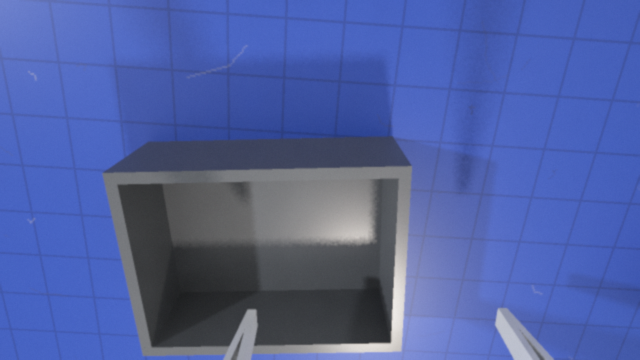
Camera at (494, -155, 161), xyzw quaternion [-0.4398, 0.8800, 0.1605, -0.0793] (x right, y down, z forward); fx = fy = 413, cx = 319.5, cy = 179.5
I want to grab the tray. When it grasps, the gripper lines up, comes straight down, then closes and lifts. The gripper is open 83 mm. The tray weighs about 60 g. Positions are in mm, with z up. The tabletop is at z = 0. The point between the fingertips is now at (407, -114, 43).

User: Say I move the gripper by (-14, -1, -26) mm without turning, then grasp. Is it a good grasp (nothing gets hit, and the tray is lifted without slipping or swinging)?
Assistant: Yes.

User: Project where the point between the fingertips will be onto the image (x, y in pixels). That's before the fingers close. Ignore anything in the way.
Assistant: (390, 296)

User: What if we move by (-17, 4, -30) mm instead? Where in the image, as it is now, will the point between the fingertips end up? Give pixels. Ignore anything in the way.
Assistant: (383, 301)

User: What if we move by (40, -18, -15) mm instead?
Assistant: (348, 185)

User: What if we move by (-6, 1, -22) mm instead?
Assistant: (374, 291)

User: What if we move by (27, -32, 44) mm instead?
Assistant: (456, 297)

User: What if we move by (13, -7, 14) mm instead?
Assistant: (377, 309)

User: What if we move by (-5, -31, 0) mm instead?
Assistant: (462, 280)
